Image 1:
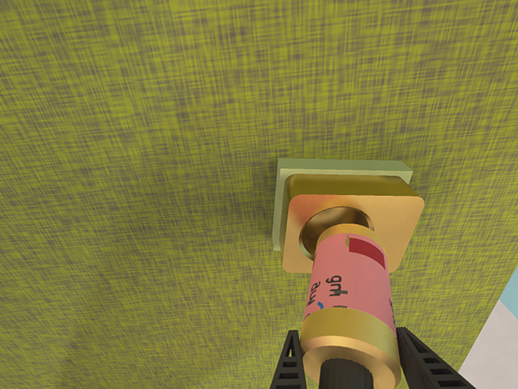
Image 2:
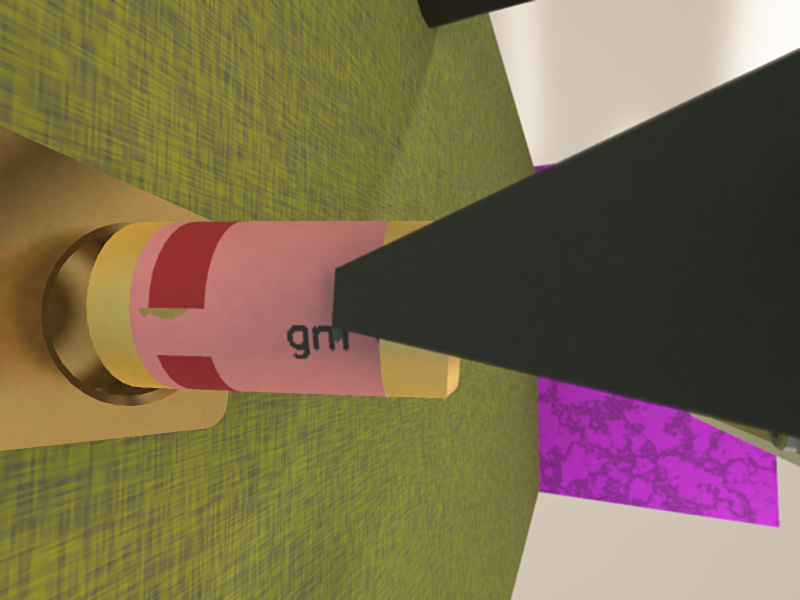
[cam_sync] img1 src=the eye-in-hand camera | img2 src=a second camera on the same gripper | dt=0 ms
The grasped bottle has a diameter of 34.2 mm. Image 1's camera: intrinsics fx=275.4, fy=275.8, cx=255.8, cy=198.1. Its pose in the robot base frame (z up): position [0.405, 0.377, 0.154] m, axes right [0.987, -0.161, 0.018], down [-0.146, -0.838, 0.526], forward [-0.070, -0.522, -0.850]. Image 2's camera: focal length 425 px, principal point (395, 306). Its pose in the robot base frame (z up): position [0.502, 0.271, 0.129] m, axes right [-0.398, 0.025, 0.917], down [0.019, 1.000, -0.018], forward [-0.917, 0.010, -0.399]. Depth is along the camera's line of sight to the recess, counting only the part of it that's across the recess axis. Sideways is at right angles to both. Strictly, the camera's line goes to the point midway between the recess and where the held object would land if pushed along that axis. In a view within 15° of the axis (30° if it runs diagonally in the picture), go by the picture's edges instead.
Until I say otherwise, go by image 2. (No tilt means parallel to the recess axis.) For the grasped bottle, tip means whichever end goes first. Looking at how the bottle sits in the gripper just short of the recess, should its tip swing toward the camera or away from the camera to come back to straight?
Its tip should swing 18° away from the camera.

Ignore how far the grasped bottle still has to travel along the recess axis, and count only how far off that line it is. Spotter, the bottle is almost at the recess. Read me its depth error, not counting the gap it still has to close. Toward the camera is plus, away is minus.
+5 mm

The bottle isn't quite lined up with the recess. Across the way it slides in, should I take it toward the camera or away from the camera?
away

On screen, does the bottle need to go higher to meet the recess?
No

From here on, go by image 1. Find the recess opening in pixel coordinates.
(336, 237)

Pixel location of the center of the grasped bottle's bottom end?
(349, 247)

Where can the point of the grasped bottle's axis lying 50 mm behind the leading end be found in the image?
(347, 332)

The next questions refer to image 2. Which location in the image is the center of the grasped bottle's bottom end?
(144, 304)

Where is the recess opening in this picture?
(146, 313)

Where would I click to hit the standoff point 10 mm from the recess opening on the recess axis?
(177, 313)

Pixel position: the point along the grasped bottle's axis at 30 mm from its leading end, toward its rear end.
(282, 306)

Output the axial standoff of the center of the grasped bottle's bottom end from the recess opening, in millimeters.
7 mm

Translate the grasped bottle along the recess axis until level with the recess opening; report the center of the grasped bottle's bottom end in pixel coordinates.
(122, 305)

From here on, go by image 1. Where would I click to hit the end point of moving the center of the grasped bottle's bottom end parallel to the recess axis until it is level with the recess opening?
(345, 239)

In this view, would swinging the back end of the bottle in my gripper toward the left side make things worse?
Yes
